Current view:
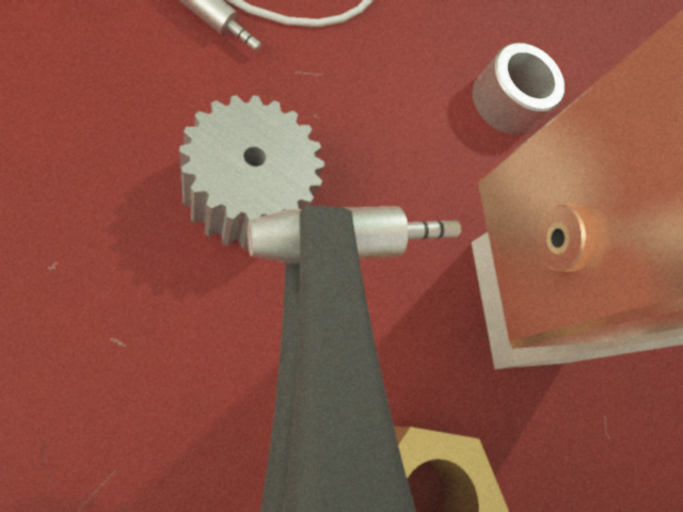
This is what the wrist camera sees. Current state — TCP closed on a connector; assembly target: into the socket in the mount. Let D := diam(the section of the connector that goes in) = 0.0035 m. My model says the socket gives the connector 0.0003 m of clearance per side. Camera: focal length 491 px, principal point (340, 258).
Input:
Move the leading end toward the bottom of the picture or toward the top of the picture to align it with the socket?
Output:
Down

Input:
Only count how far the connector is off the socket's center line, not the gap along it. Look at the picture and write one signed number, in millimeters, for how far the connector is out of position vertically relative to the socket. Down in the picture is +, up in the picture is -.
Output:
-2 mm

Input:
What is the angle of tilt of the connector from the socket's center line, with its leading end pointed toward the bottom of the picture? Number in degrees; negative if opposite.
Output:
-3

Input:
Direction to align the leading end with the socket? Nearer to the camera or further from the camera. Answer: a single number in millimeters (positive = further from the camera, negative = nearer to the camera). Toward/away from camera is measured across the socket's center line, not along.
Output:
-10

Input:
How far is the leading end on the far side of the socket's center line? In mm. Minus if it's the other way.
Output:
10
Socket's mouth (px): (557, 238)
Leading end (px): (458, 228)
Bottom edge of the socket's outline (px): (557, 248)
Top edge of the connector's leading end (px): (457, 222)
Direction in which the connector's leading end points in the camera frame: [0.95, -0.06, 0.31]
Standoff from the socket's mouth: 16 mm
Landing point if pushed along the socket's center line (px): (524, 229)
